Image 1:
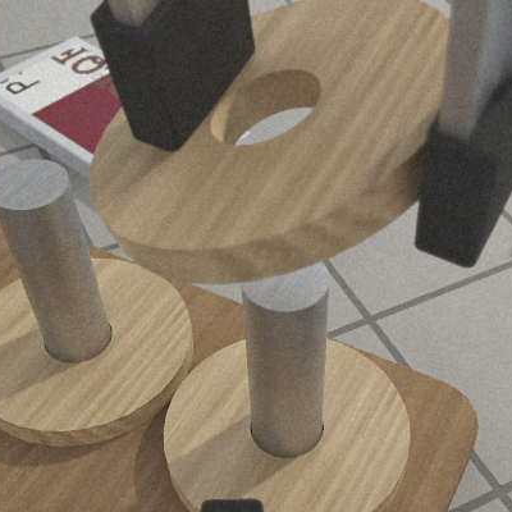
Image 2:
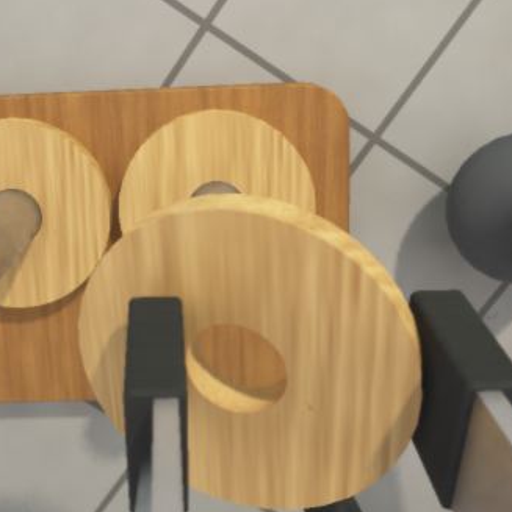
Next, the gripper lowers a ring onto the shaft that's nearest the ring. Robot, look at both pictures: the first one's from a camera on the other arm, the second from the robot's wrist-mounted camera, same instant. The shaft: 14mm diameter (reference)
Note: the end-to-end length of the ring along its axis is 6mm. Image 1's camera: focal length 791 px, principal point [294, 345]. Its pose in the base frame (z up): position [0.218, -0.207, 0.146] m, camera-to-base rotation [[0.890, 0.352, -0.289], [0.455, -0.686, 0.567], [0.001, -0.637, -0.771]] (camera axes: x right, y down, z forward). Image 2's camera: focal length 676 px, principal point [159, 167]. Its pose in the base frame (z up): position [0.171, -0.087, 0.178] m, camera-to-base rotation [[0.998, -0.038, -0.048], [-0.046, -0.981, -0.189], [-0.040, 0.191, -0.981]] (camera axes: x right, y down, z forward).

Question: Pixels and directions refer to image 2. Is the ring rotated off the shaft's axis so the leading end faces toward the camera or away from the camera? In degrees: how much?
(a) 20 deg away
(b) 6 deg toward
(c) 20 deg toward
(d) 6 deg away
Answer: b
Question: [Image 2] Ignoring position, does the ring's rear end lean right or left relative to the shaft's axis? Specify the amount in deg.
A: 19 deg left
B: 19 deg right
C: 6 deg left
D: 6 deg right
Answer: A
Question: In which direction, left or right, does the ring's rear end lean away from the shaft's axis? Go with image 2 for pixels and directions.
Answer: left
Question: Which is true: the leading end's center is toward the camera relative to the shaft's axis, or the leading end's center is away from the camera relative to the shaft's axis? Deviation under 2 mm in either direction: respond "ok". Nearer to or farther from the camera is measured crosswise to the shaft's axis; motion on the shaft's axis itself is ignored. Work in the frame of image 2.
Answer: away
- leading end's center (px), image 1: [281, 143]
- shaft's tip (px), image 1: [285, 278]
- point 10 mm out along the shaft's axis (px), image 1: [284, 231]
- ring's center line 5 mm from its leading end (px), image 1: [267, 111]
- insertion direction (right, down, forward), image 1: [0.00, 0.64, 0.77]
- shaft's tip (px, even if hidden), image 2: [226, 265]
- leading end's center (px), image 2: [245, 346]
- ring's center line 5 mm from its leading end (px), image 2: [236, 365]
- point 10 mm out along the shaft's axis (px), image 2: [229, 285]
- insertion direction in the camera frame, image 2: [0.04, -0.19, 0.98]
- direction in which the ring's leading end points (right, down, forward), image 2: [0.34, -0.33, 0.88]
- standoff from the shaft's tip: 28 mm
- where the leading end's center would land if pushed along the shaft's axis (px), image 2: [232, 279]
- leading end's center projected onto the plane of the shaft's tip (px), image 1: [283, 292]
